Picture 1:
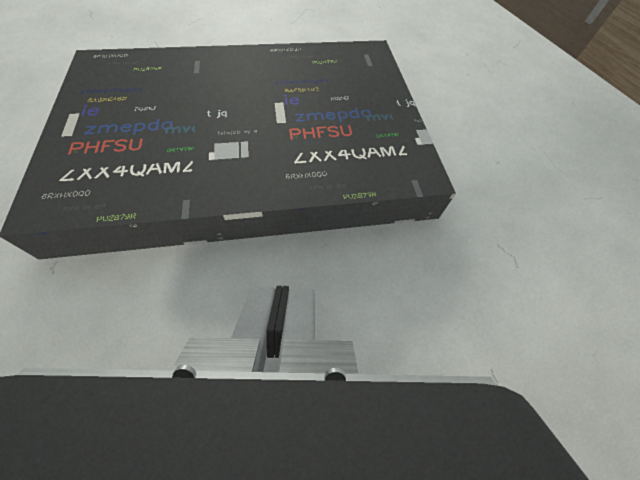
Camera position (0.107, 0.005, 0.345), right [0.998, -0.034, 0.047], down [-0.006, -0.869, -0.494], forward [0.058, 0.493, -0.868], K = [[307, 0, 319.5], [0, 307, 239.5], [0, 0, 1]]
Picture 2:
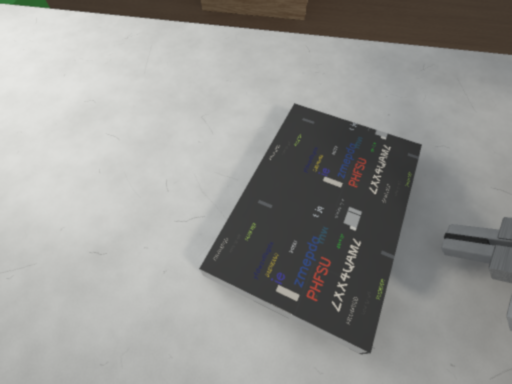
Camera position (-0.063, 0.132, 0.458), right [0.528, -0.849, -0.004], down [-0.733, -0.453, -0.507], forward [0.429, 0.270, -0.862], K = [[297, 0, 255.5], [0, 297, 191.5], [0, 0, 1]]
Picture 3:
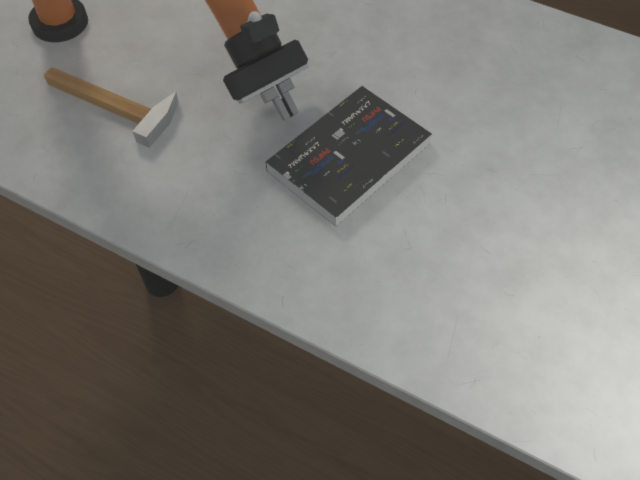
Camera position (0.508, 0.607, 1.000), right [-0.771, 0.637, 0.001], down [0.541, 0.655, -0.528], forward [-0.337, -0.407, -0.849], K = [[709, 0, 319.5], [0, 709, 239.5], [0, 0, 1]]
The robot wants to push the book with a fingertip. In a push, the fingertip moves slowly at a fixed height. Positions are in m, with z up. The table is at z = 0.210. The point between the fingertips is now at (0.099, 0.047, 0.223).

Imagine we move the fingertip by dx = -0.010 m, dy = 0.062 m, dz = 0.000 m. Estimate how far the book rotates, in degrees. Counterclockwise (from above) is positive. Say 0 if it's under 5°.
0

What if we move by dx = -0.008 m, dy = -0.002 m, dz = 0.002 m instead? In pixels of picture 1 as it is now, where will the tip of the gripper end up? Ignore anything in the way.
(261, 300)
